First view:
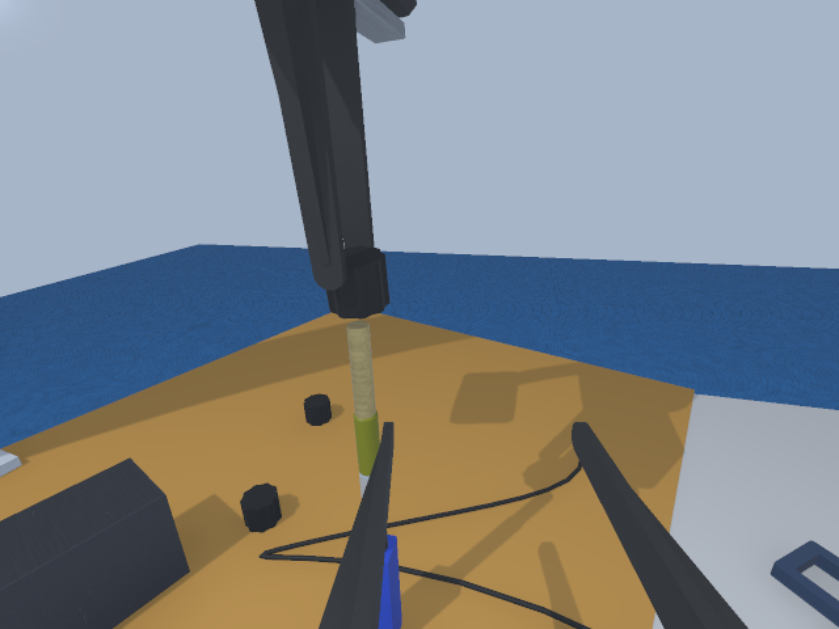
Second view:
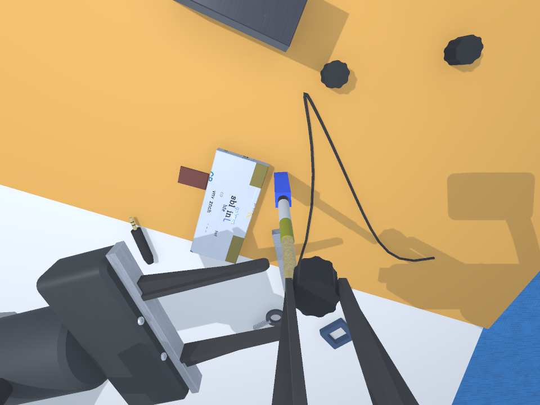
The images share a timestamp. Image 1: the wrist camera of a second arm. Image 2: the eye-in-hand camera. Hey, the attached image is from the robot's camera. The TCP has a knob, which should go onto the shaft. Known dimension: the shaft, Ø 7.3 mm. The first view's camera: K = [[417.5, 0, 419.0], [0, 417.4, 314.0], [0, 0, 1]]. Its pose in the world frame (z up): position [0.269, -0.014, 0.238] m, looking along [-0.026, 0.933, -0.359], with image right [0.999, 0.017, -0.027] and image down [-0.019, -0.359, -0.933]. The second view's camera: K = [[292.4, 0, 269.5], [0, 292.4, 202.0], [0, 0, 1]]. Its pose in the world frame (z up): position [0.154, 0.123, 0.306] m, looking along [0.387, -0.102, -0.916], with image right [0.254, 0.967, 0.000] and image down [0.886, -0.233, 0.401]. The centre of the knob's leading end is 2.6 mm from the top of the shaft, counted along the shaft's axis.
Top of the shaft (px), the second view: (291, 277)
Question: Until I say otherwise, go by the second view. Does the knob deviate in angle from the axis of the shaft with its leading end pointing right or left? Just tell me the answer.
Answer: Right
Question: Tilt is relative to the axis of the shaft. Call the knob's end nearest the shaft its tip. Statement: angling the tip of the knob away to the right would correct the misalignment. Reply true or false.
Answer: false
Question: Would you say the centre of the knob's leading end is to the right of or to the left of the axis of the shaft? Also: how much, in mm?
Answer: Right, 11.7 mm
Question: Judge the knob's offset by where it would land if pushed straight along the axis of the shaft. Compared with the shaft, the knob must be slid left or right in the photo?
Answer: Left
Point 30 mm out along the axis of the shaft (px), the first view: (349, 230)
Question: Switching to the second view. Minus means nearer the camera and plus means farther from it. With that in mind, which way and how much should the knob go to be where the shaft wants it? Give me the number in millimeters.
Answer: +1.9 mm
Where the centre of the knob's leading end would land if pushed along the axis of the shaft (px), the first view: (360, 311)
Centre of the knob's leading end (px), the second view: (315, 273)
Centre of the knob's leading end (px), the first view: (359, 304)
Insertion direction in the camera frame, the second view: [0.00, -0.40, 0.92]
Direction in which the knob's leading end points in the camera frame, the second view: [0.15, -0.41, 0.90]
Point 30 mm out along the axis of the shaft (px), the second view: (296, 324)
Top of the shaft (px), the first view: (357, 324)
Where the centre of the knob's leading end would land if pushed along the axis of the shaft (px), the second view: (314, 270)
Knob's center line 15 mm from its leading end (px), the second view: (314, 295)
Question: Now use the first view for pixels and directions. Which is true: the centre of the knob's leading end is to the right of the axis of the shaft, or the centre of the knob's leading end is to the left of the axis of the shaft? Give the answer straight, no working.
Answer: Right
